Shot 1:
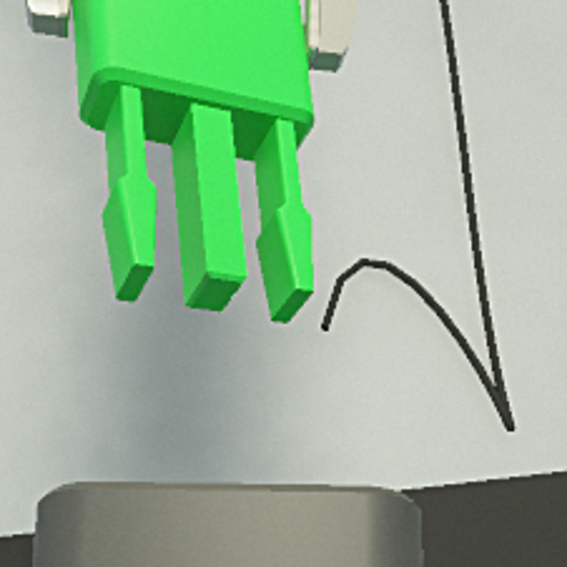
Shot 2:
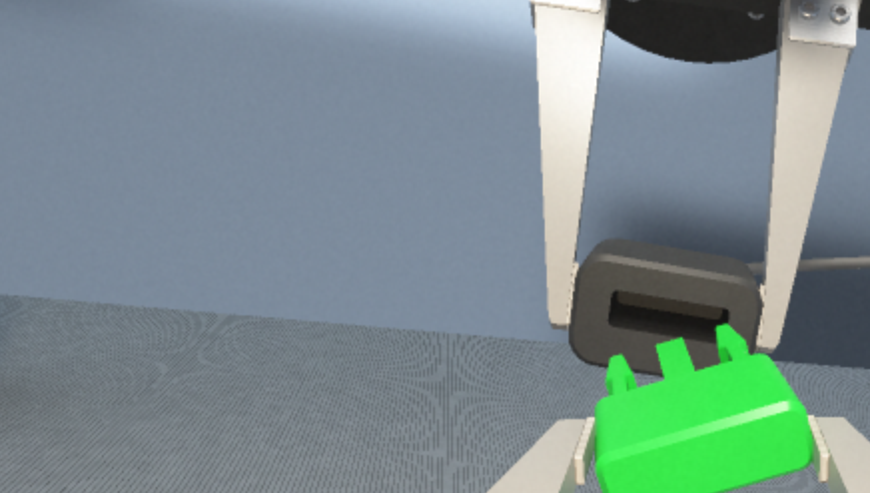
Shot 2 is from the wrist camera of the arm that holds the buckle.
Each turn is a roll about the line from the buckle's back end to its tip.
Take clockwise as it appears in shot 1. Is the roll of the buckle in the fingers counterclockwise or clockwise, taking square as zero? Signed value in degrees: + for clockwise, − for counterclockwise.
14
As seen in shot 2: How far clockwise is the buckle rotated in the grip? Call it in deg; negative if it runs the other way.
-14
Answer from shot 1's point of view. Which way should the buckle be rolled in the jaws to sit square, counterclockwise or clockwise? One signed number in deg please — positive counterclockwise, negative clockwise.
14
